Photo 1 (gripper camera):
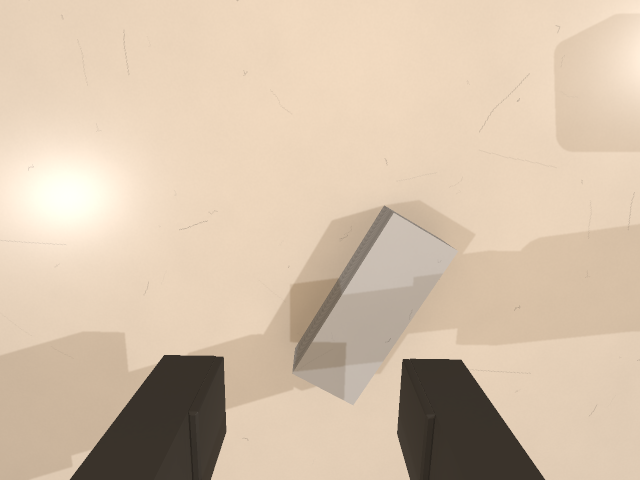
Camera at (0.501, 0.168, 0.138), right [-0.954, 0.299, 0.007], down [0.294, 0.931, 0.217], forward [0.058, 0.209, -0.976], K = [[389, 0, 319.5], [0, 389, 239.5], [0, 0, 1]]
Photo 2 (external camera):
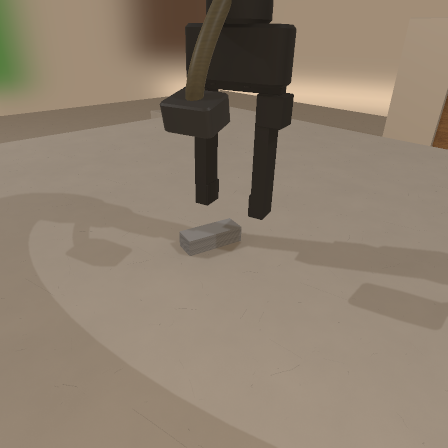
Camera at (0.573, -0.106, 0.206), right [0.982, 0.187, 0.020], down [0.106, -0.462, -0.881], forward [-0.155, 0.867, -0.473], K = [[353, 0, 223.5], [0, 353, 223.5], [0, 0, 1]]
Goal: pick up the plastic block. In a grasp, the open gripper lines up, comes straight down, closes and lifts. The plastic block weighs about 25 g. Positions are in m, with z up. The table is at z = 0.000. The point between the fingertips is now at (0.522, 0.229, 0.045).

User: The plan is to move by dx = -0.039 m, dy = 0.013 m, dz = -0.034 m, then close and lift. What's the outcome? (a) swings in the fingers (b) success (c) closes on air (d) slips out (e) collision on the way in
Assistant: e

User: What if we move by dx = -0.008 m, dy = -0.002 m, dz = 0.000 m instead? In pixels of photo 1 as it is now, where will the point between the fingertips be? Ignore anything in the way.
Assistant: (339, 379)

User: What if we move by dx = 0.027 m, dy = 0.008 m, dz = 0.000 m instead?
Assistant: (227, 445)
